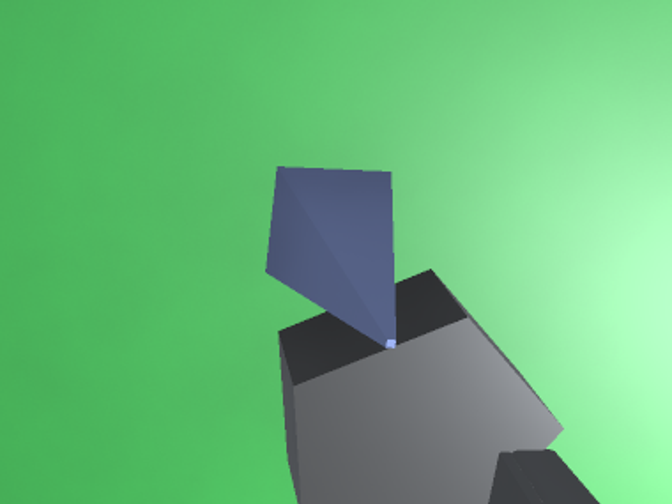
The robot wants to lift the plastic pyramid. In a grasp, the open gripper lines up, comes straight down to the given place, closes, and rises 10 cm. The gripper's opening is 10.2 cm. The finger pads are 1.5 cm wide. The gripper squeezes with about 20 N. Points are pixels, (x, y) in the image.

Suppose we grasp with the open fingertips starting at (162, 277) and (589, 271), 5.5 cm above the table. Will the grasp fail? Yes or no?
No
